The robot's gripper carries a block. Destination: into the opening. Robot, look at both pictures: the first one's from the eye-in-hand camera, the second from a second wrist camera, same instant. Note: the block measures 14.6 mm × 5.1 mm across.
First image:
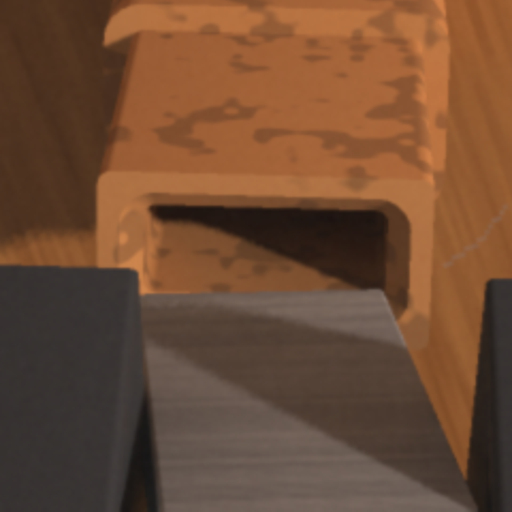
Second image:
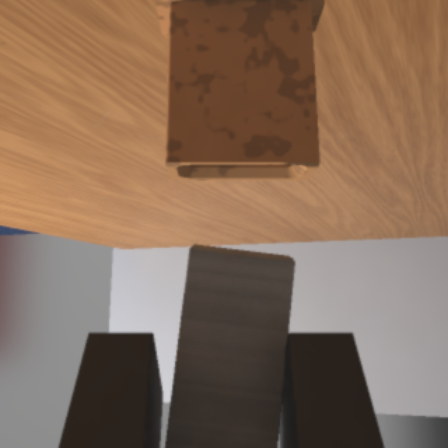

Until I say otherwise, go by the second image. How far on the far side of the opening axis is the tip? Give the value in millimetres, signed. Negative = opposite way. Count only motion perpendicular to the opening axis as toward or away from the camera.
1.0
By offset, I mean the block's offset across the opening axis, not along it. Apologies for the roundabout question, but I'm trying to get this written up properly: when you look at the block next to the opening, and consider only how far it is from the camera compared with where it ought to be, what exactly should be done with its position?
Move it closer to the camera
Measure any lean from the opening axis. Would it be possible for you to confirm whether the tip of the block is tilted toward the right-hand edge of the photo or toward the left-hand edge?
It is tilted toward the right-hand edge.
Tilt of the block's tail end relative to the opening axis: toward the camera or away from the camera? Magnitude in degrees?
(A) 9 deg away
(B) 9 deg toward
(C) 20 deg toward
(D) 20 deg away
A
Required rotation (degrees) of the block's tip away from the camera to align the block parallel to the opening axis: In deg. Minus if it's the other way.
9
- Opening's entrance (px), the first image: (264,261)
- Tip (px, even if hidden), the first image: (258,331)
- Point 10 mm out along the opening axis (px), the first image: (258,338)
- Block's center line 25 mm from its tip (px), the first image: (303,505)
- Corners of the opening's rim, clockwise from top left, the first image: (141,213), (388,220), (385,308), (140,302)
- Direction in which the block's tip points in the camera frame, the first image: [-0.12, -0.06, 0.99]
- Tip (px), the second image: (242,250)
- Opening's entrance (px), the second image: (241,171)
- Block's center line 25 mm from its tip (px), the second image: (221,440)
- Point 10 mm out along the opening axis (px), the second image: (242,242)
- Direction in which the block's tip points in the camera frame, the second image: [0.12, -0.98, 0.16]
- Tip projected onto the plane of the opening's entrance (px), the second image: (241,173)
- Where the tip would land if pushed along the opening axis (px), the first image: (264,246)
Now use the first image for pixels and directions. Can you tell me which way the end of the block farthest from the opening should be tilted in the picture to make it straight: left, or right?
Left
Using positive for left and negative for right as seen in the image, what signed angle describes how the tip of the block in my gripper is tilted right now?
6°
